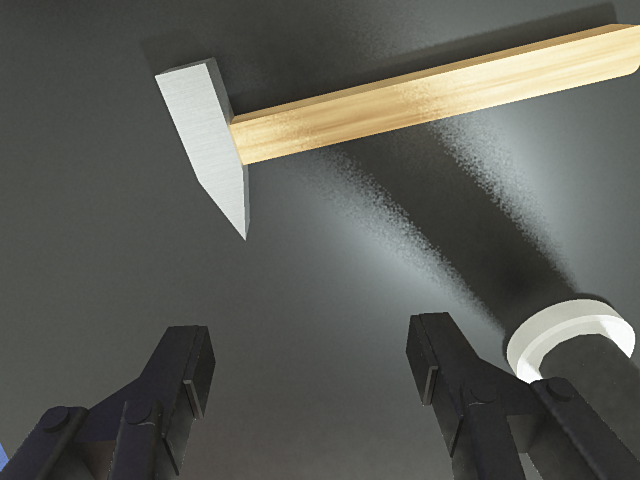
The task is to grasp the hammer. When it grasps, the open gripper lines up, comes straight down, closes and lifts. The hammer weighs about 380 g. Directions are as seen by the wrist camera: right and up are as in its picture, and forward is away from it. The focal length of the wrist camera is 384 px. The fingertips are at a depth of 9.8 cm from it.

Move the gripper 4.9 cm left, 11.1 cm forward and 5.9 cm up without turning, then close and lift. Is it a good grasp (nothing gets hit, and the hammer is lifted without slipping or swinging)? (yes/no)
yes

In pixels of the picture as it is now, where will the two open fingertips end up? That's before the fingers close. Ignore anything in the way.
(180, 179) and (272, 176)
